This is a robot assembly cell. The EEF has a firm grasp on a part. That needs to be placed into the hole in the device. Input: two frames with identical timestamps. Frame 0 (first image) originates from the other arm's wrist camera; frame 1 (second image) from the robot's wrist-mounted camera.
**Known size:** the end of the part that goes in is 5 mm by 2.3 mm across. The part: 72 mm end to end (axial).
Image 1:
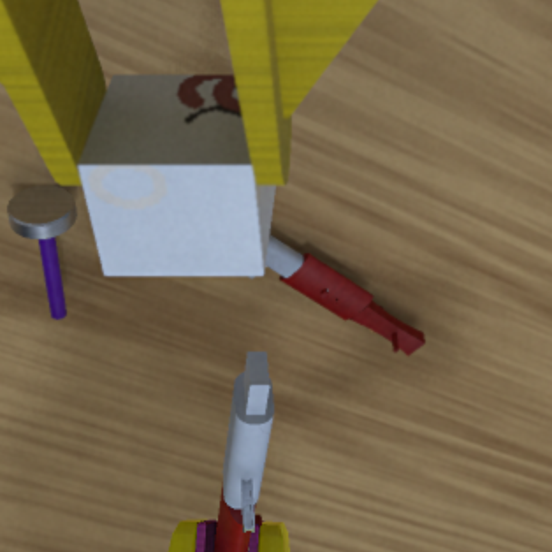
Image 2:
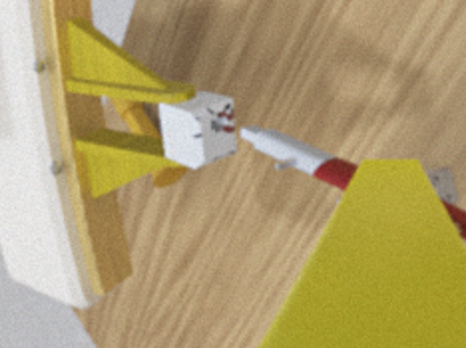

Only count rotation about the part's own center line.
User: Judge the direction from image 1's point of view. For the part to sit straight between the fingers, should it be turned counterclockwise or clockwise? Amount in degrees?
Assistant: clockwise, 9°
